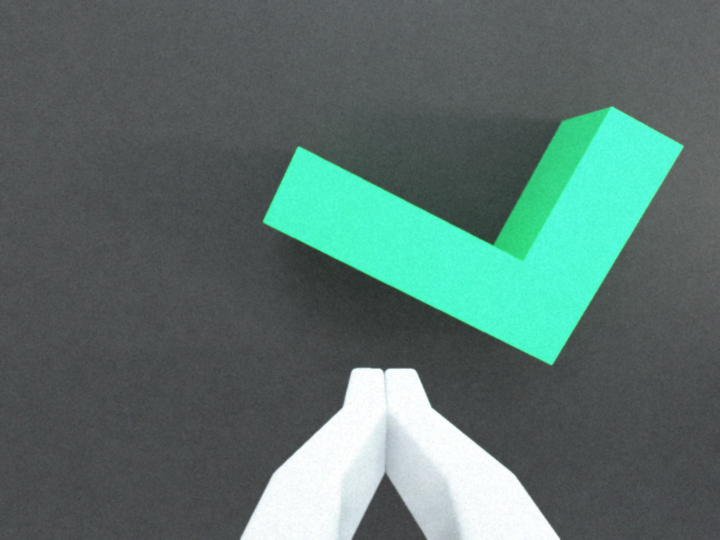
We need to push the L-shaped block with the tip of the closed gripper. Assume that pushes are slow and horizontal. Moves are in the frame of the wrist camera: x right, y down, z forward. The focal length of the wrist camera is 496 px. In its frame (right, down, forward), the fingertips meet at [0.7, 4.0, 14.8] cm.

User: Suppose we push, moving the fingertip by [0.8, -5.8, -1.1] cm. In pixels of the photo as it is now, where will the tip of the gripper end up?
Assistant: [413, 204]

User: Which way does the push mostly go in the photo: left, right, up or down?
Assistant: up

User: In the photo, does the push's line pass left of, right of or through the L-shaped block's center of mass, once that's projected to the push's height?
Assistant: Left of it

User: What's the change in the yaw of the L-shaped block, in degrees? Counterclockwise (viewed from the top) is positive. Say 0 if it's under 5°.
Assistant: -33

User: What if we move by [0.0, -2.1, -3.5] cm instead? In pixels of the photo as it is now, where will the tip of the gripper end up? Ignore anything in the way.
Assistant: [390, 353]

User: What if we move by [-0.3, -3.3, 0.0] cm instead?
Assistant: [373, 293]
